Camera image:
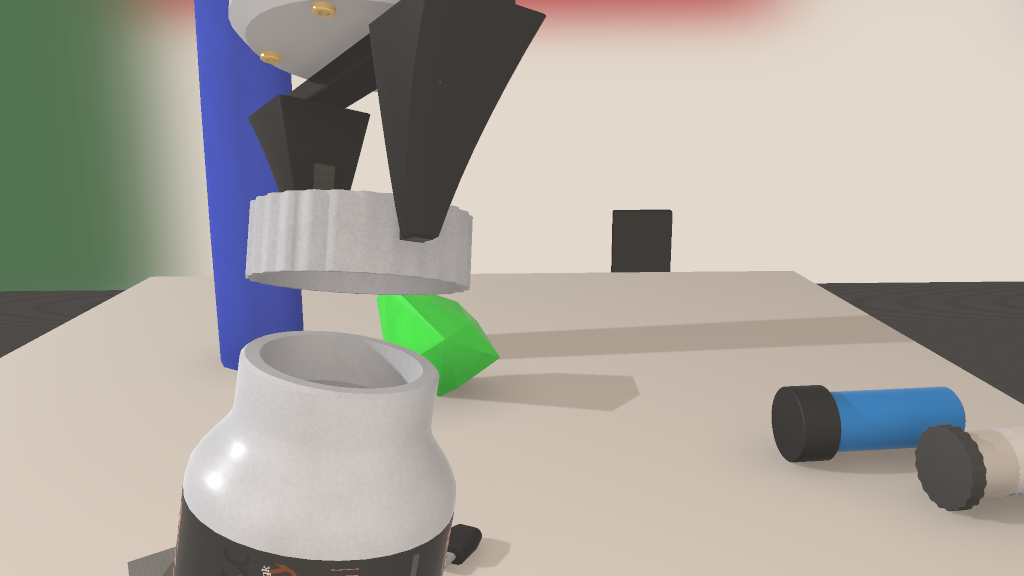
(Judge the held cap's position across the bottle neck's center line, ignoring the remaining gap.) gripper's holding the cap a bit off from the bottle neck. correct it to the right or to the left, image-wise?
to the left
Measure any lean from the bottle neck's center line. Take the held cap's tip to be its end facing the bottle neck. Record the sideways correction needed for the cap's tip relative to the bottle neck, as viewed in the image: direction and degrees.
Left, 5°
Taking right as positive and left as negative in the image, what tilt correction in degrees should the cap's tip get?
-5°
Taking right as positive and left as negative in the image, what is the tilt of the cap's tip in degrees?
5°
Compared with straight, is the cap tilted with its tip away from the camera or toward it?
It's tilted with its tip toward the camera.
